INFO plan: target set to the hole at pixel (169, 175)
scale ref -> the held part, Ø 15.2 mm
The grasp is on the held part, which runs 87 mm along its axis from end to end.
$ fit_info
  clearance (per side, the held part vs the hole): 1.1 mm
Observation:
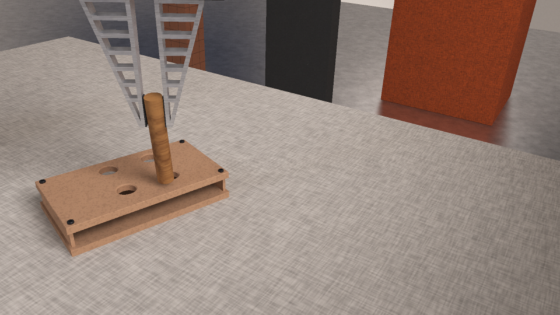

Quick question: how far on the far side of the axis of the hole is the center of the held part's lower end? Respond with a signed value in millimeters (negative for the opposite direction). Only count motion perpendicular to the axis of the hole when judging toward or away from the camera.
-15.8
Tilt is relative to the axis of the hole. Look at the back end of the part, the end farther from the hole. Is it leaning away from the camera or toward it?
Toward it
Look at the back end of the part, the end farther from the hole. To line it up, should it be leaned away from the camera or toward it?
Away
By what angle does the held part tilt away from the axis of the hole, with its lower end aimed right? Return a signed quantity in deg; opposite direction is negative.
+3
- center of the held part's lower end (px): (165, 179)
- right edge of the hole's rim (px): (178, 174)
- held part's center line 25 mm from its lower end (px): (162, 157)
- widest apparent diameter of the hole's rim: 18 px
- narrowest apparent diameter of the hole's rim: 9 px
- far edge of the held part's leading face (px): (165, 174)
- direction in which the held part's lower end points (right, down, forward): [-0.02, 0.81, 0.59]
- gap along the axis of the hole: 5.2 mm
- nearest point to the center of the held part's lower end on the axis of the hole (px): (168, 170)
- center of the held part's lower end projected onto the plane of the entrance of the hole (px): (166, 183)
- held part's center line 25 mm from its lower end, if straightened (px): (163, 155)
